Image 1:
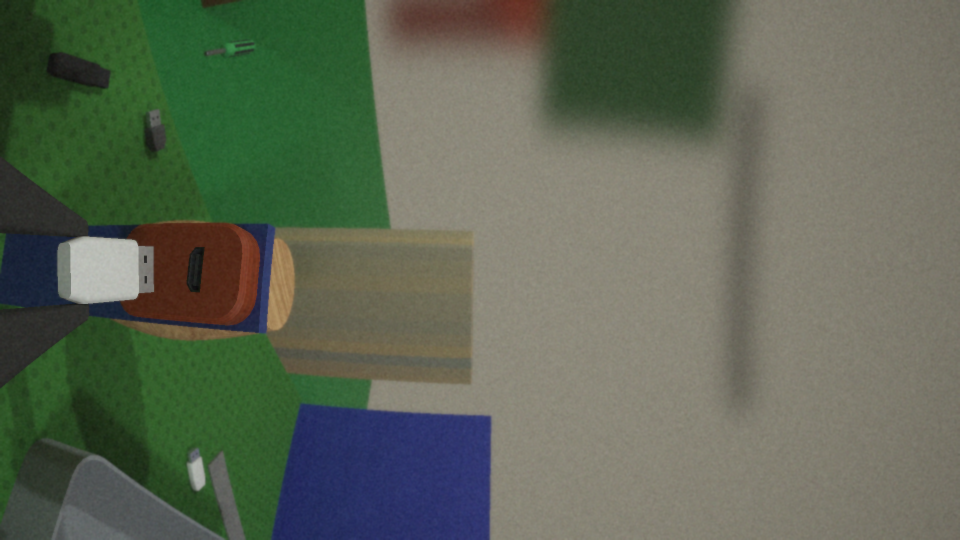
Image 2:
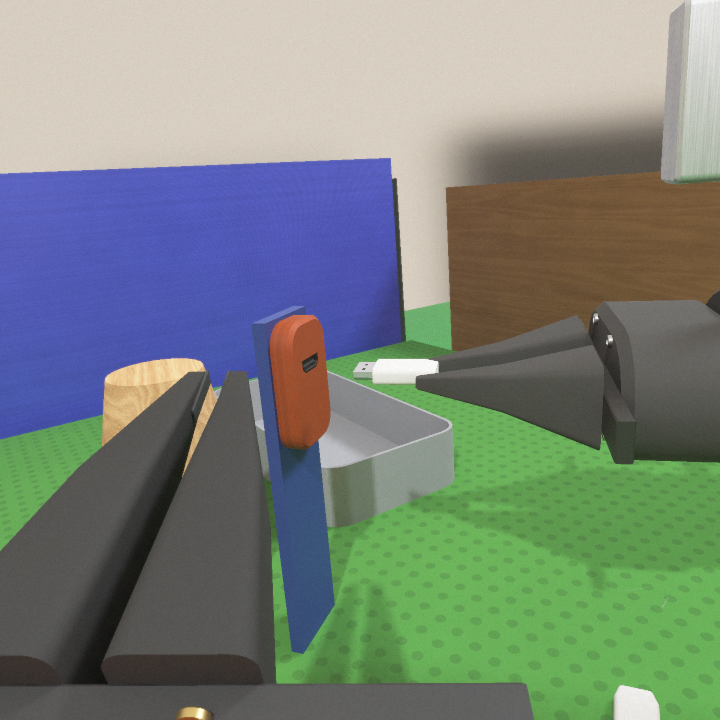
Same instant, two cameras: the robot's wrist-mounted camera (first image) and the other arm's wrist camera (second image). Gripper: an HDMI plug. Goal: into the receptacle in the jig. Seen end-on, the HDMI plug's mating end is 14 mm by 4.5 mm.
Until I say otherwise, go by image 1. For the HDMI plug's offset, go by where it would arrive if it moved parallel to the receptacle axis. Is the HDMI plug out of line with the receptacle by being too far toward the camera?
No
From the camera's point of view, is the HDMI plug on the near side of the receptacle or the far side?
The far side.
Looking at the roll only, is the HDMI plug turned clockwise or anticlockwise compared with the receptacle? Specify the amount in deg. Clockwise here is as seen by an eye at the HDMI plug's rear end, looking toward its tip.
2° anticlockwise
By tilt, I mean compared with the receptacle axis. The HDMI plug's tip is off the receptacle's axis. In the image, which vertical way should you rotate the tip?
Down
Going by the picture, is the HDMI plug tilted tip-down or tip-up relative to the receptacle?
tip-up
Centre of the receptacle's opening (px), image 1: (195, 269)
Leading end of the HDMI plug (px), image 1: (148, 269)
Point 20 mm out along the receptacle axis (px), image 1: (161, 259)
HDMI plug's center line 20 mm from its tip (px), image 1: (106, 269)
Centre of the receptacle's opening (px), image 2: (310, 363)
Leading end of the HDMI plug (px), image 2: (356, 371)
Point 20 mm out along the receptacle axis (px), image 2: (350, 364)
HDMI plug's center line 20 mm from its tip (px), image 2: (399, 371)
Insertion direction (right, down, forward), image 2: [-0.93, -0.03, 0.37]
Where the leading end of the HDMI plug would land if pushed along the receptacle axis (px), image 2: (314, 369)
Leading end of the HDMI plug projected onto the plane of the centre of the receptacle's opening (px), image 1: (184, 278)
